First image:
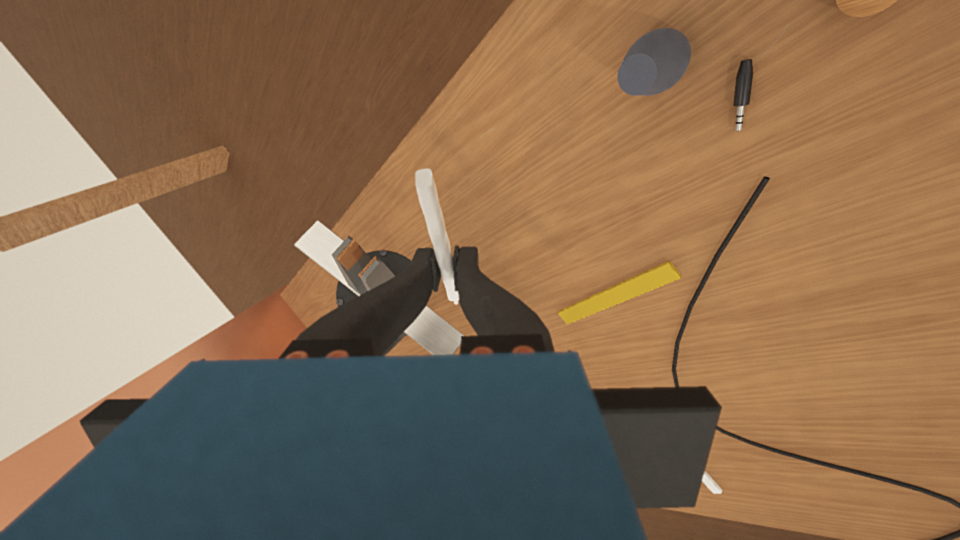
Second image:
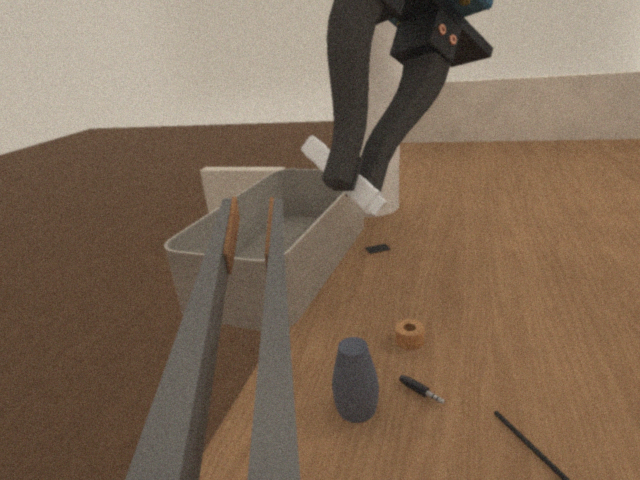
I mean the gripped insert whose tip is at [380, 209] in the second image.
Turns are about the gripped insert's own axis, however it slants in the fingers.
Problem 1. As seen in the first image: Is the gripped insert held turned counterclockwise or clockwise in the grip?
Counterclockwise
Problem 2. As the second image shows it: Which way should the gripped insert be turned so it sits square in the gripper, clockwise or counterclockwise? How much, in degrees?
Counterclockwise, 7°
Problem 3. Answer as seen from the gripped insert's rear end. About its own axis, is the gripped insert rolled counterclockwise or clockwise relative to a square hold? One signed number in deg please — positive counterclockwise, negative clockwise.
7
